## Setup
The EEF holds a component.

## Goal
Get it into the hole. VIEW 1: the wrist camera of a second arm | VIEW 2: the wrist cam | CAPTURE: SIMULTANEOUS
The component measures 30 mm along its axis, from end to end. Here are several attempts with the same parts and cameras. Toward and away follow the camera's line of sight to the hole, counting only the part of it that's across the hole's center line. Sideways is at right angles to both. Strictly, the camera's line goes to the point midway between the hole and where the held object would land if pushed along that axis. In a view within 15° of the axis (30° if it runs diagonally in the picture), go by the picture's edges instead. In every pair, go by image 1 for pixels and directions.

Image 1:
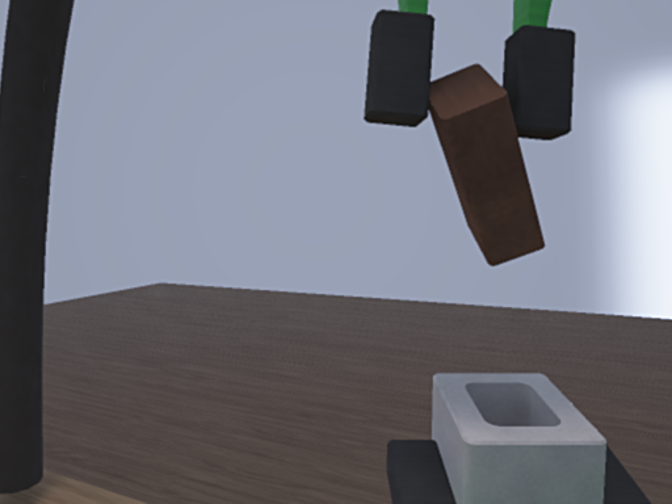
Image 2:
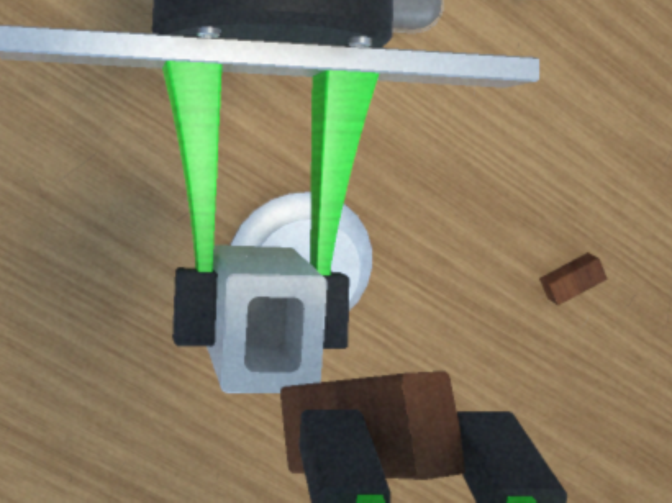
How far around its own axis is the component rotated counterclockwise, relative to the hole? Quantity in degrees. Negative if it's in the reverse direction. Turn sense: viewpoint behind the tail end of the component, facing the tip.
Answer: -1
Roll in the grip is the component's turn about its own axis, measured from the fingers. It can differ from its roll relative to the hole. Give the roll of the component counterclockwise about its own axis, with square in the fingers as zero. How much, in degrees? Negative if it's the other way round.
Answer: 5
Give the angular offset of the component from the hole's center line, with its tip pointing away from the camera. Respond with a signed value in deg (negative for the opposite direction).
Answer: 32
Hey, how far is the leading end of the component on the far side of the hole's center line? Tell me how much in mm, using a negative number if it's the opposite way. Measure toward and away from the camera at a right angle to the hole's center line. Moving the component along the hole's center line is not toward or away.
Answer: 6.2
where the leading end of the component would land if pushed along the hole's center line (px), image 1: [498, 386]

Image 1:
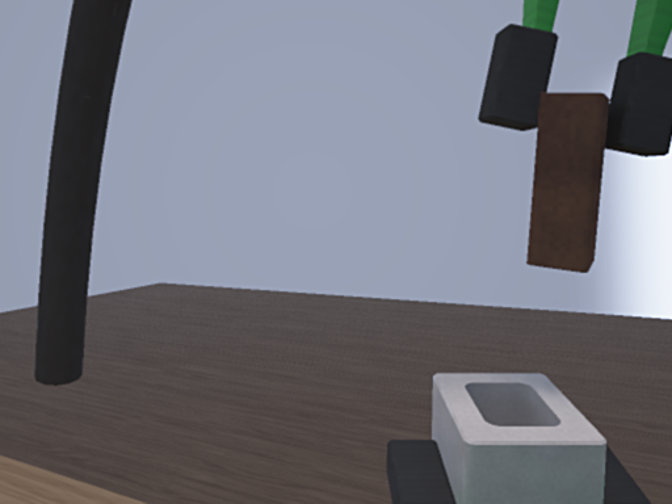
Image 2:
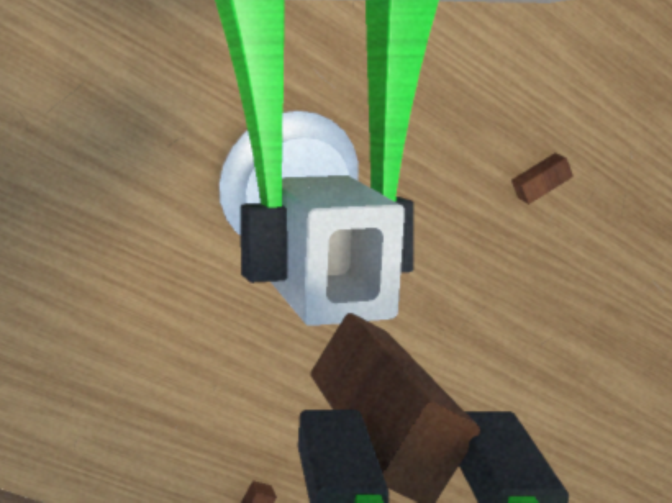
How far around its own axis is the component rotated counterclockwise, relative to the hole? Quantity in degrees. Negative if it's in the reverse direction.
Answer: -30
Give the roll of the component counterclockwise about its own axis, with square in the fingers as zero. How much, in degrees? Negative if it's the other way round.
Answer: -30
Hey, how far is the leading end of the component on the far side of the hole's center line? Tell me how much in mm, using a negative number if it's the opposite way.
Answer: 11.1
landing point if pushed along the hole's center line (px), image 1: [555, 384]

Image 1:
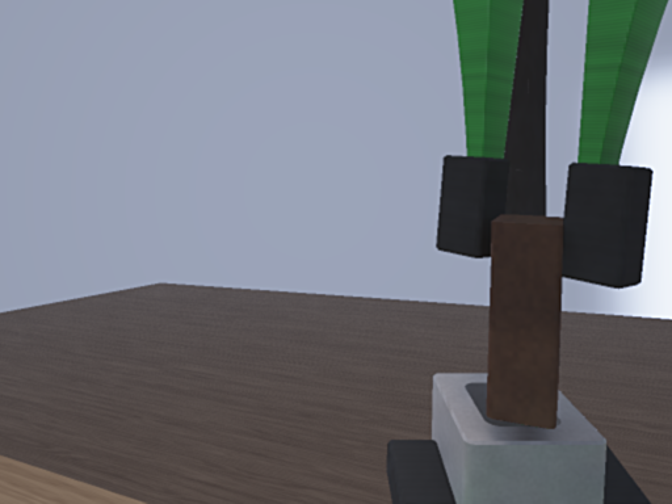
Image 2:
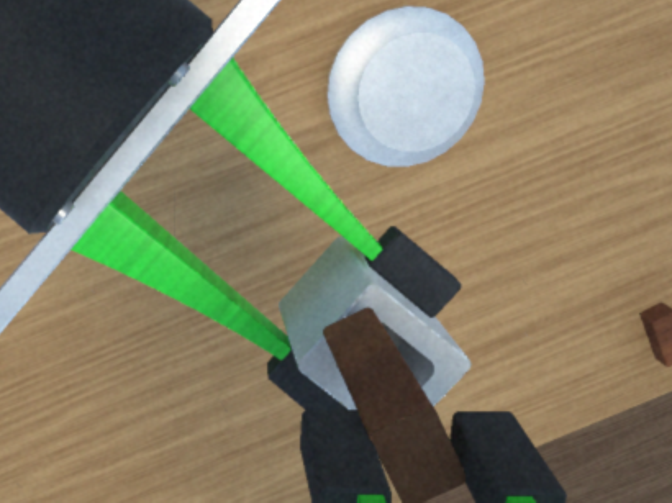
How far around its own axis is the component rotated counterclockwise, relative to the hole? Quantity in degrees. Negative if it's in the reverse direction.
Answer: -24
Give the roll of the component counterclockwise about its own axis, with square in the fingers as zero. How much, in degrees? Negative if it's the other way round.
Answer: 27
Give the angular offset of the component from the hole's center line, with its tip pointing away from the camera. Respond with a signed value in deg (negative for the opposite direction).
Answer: -3
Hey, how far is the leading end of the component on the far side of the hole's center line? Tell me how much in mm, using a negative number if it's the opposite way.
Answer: -7.3
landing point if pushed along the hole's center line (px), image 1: [522, 424]
